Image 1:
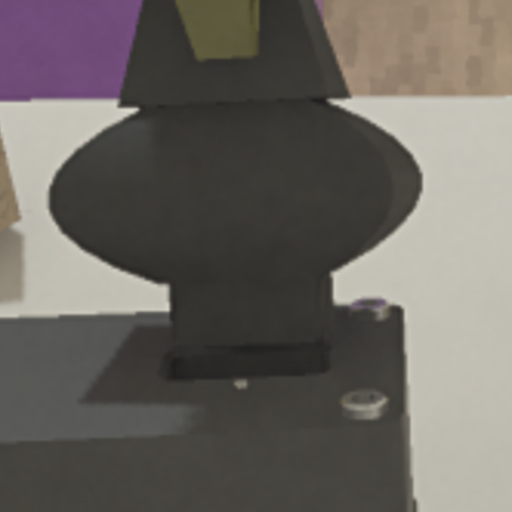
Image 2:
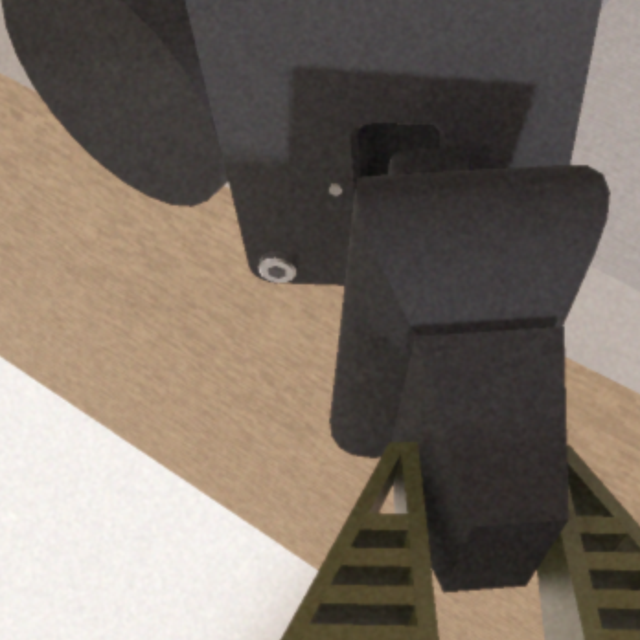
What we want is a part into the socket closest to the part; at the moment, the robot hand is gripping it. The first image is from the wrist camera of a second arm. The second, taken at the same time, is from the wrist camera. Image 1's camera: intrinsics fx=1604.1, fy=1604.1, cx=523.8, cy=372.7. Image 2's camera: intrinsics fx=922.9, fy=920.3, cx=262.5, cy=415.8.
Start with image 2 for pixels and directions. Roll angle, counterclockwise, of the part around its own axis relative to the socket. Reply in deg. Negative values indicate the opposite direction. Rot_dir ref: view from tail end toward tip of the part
-8

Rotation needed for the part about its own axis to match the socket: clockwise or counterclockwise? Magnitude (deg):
Counterclockwise, 8°
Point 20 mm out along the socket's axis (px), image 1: (235, 234)

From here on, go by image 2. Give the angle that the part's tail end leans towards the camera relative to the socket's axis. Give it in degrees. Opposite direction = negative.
+2
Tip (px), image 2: (417, 206)
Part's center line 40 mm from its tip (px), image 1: (235, 74)
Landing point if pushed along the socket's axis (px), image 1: (256, 353)
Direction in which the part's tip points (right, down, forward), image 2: [-0.08, -0.84, 0.53]
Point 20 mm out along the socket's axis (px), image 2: (385, 295)

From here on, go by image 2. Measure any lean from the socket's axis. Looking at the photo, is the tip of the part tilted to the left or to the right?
To the left.
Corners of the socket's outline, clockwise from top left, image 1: (172, 350), (328, 344), (324, 372), (161, 379)

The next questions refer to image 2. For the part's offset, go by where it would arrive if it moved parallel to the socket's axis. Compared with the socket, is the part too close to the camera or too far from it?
Too far

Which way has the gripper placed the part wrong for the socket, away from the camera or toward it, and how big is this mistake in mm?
Away from the camera, 0.9 mm.
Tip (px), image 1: (255, 340)
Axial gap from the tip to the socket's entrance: 2.2 mm
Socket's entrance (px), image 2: (398, 189)
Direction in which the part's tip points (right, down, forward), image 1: [0.05, 0.99, 0.14]
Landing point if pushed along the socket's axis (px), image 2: (418, 195)
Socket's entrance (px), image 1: (247, 361)
